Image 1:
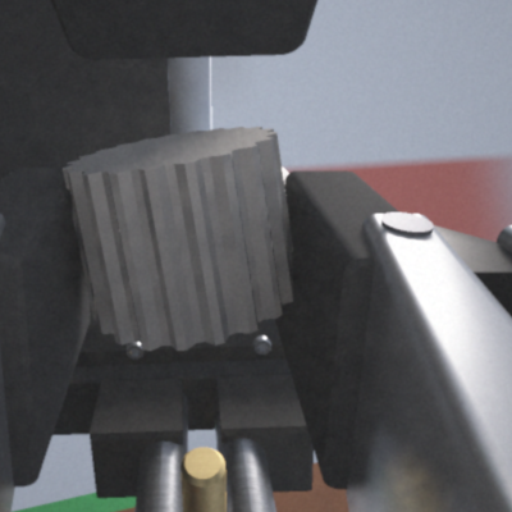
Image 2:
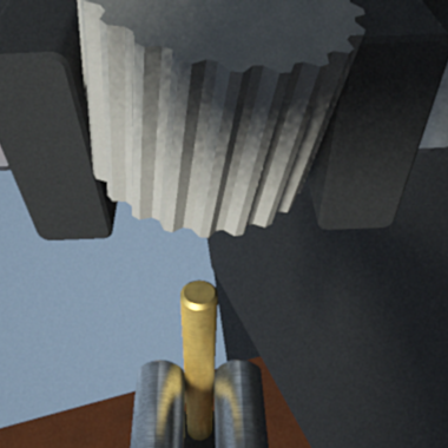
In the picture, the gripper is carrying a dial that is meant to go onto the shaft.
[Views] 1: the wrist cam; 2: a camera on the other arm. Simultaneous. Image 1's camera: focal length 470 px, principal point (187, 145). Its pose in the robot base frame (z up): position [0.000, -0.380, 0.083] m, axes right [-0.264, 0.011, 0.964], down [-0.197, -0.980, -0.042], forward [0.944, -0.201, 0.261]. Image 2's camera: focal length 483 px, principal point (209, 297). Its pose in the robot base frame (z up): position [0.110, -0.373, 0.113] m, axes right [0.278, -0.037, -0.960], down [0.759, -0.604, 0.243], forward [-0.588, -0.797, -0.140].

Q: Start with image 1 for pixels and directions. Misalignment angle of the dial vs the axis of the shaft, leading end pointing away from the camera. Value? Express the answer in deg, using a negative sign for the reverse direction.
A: -4
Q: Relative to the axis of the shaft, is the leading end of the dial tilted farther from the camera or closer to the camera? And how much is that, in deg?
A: closer, 4°
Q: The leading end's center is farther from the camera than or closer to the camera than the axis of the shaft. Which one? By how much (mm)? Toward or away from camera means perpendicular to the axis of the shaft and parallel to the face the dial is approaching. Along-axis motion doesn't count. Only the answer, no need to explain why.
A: 0 mm
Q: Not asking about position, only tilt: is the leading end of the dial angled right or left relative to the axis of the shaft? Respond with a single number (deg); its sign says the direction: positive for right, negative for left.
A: +7
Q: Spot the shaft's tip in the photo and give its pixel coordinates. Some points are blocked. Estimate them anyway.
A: (202, 462)
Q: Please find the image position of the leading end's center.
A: (195, 290)
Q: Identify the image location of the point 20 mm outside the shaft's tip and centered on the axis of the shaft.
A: (198, 347)
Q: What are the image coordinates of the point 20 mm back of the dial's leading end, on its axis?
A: (170, 151)
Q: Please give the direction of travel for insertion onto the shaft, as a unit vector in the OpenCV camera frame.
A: [0.04, 0.98, 0.21]
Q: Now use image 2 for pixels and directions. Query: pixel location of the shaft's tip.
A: (199, 292)
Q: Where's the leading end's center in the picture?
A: (199, 155)
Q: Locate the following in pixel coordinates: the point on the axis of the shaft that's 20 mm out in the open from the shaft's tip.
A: (198, 207)
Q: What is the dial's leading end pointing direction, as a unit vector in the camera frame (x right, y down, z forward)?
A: [-0.14, 0.55, 0.82]
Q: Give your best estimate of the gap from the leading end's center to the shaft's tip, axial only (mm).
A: 29 mm
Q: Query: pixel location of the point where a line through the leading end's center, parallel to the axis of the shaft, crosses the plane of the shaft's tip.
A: (199, 292)
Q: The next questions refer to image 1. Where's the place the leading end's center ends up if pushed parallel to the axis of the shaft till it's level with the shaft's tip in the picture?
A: (202, 462)
